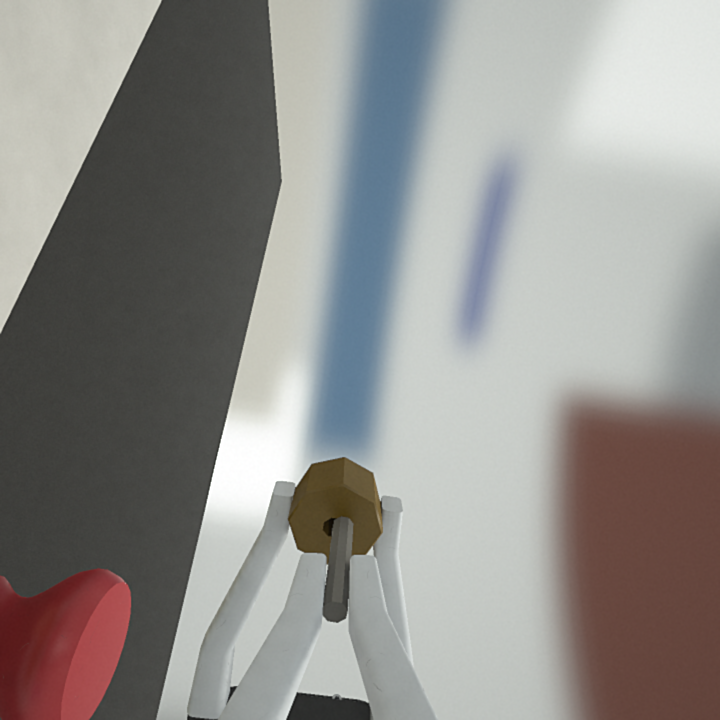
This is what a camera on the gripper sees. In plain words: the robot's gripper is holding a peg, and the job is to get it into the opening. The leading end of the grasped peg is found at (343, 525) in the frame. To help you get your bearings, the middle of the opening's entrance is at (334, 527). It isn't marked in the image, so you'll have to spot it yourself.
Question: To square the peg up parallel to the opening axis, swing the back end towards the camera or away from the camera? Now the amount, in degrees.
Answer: 0.4° away
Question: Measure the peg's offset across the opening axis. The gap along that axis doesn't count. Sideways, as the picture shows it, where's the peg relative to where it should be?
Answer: Too far right
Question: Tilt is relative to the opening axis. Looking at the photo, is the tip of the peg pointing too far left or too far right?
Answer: It's pointing too far right.
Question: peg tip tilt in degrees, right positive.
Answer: 2.0
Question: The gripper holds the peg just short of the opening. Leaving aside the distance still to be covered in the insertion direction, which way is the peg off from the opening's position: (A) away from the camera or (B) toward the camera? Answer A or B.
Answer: B
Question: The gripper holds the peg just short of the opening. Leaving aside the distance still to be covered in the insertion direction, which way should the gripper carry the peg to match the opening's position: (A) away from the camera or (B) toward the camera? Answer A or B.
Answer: A
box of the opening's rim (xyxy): [322, 517, 345, 537]
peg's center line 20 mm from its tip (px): (339, 567)
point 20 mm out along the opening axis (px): (331, 569)
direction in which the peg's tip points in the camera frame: [0.02, -0.27, 0.96]
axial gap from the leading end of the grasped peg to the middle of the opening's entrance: 1.5 mm
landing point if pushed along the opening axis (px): (343, 522)
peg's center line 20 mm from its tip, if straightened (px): (341, 567)
